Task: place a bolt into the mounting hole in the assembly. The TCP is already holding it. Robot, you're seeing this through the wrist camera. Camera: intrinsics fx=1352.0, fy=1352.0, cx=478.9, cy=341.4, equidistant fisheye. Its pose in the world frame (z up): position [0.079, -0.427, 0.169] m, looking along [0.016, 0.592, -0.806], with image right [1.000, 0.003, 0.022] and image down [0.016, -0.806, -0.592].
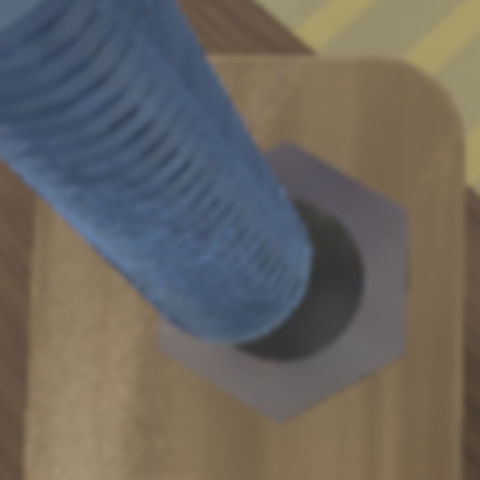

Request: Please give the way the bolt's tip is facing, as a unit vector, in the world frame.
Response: [0.09, 0.36, -0.93]

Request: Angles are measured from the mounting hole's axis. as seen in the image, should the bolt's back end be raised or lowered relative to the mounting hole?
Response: it should be lowered.

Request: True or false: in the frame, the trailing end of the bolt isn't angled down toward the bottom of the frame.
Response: True

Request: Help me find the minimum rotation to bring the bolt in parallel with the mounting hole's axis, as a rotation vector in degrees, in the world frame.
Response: [10, 5, 3]

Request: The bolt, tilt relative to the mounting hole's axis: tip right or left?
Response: right

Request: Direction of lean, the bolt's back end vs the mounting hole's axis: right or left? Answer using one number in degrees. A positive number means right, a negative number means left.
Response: -5

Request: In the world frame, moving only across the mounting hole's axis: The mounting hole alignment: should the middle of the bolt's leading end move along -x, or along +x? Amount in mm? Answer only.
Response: 4 mm +x
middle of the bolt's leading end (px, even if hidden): (231, 267)
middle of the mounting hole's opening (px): (282, 279)
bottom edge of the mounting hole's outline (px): (281, 362)
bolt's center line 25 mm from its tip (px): (154, 168)
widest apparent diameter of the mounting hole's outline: 165 px
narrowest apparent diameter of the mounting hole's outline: 160 px
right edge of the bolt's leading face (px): (306, 264)
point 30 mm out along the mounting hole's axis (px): (235, 230)
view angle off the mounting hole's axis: 11 degrees
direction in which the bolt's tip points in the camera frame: [0.07, 0.26, 0.96]

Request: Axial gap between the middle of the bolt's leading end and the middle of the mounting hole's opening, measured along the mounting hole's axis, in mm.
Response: Unclear from nearly end-on: roughly 5 to 20 mm. A side view would settle it.
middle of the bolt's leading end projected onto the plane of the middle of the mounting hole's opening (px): (248, 281)
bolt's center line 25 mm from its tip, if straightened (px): (179, 221)
